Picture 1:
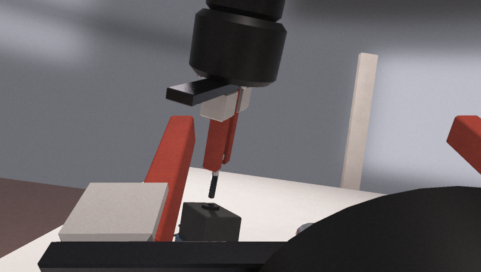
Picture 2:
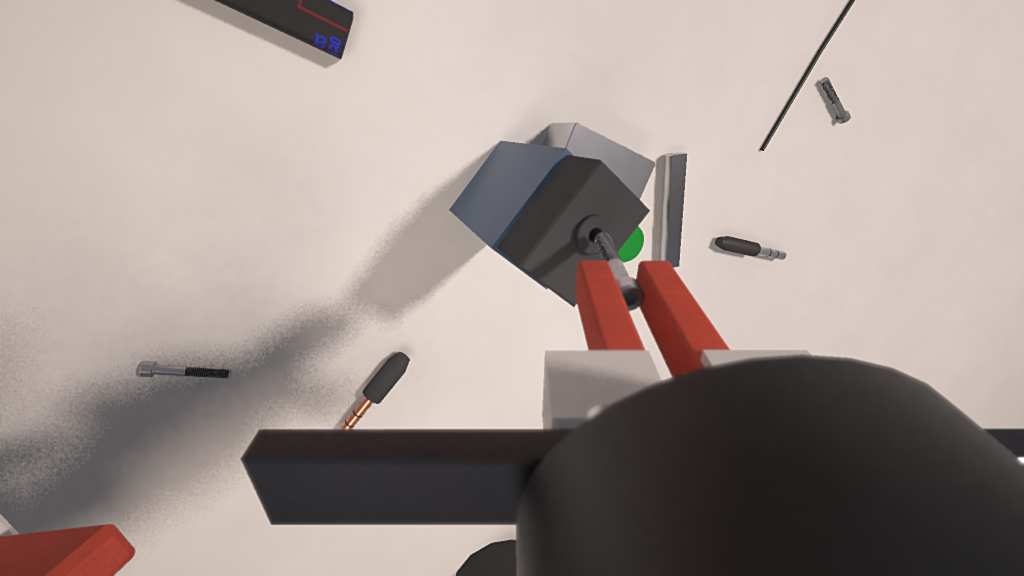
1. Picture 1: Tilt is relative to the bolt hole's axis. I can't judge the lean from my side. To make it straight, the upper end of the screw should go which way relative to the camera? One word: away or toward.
away

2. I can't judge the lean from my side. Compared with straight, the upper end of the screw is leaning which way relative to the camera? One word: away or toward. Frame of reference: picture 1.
toward

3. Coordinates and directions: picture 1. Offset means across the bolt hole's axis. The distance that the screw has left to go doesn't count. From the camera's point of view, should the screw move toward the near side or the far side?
Toward the far side.

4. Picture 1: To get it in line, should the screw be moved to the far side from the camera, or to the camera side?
To the far side from the camera, 0.6 mm.

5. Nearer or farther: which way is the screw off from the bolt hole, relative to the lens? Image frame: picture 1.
Nearer

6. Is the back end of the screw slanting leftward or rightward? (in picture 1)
It slants rightward.
